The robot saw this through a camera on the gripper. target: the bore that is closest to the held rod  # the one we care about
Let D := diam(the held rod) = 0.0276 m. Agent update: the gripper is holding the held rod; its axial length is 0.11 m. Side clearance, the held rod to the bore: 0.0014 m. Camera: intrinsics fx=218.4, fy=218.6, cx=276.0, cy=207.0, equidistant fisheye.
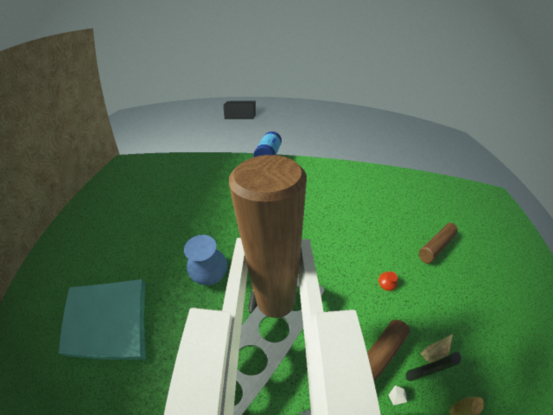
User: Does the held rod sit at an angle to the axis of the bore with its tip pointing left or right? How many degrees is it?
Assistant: 3° right

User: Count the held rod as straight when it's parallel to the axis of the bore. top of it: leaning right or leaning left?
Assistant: left

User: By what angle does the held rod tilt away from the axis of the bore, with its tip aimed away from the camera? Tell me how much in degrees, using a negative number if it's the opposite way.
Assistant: +2

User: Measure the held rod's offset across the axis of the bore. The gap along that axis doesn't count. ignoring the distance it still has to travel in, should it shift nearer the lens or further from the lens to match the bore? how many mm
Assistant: nearer the lens, 2 mm

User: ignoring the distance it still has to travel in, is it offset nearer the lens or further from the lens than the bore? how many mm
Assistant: further from the lens, 2 mm

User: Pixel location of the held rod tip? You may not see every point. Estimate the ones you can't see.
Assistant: [276, 301]

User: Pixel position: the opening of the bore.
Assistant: [274, 328]

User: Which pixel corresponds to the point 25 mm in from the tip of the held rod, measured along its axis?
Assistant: [275, 286]

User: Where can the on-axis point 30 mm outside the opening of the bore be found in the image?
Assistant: [274, 317]

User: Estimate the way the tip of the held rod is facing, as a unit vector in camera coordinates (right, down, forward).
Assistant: [0.03, 0.74, 0.68]

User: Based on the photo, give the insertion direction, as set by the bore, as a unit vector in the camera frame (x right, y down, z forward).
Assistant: [-0.02, 0.75, 0.66]

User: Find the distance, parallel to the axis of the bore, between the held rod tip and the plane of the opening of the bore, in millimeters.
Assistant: Can't tell exactly at this size: probably 53 to 76 mm. A closer look would settle it.

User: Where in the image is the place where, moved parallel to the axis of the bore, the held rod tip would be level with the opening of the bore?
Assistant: [274, 326]

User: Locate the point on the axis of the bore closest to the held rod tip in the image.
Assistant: [275, 303]
